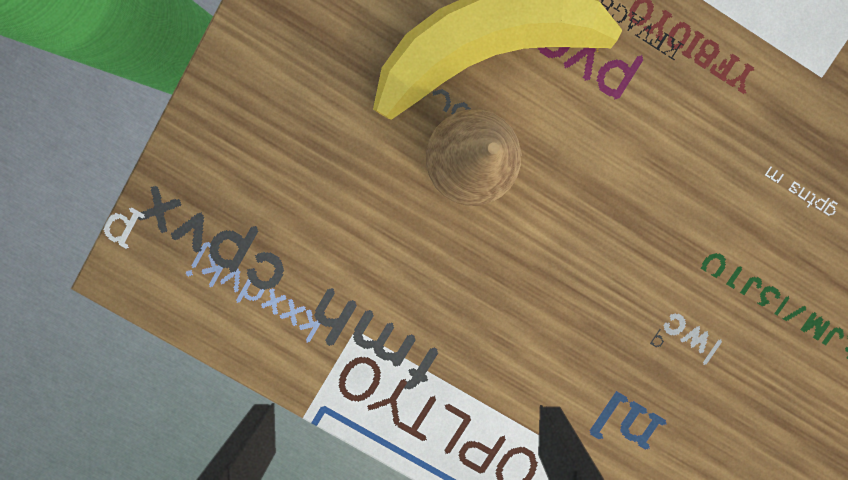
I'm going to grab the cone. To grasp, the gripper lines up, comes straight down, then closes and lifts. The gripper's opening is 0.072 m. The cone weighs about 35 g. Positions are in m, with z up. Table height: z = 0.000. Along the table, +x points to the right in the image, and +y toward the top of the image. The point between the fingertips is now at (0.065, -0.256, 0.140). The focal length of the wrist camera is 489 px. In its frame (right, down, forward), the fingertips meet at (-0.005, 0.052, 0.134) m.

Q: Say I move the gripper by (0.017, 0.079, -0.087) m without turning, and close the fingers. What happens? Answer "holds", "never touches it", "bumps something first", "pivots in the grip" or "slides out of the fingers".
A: holds

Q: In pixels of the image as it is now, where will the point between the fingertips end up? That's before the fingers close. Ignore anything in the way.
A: (451, 155)
